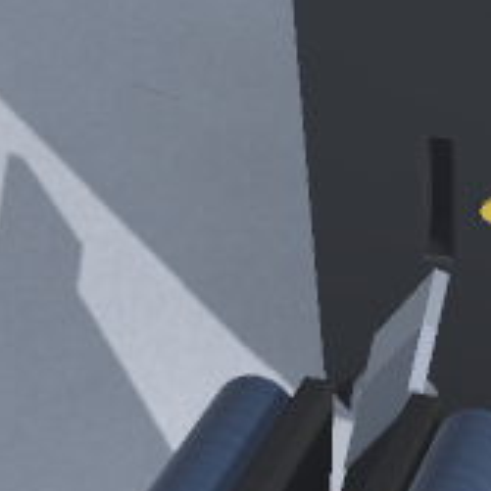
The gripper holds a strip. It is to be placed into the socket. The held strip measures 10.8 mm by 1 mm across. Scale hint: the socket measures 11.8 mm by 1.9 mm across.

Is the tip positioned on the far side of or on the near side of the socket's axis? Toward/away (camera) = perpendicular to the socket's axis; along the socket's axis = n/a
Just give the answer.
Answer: near side
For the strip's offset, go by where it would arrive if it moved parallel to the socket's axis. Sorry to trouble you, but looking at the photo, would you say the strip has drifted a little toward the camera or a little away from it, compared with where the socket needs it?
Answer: toward
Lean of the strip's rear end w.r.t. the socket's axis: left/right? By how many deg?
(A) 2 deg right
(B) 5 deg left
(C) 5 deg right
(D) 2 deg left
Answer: D
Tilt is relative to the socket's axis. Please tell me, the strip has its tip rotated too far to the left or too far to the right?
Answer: Too far to the right.
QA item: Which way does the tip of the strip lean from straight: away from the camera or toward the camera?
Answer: The tip leans 10° toward the camera.
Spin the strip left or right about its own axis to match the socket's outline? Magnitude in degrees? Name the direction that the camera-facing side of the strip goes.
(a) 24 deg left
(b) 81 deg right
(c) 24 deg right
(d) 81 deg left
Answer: a
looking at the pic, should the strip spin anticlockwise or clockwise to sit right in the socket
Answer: anticlockwise
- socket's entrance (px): (437,201)
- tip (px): (410,306)
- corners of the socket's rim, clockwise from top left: (421,138), (450,142), (451,260), (424,256)
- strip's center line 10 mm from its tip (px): (379,442)
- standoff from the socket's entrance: 13 mm
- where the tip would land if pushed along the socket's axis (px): (437,161)
